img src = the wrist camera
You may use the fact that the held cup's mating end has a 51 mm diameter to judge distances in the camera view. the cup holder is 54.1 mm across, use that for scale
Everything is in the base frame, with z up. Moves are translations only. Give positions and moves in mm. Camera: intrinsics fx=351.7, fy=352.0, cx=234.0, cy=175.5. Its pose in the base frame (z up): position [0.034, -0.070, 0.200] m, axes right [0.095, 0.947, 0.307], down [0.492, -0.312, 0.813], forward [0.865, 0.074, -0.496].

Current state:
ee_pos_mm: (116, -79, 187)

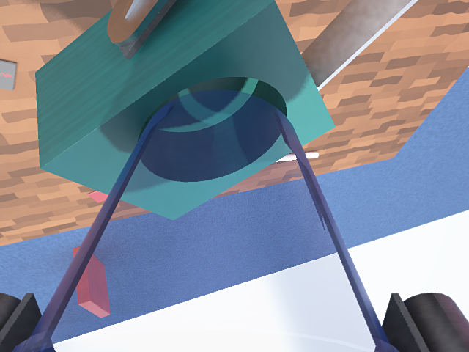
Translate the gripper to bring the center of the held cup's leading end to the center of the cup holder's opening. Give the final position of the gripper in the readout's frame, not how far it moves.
(120, -78, 176)
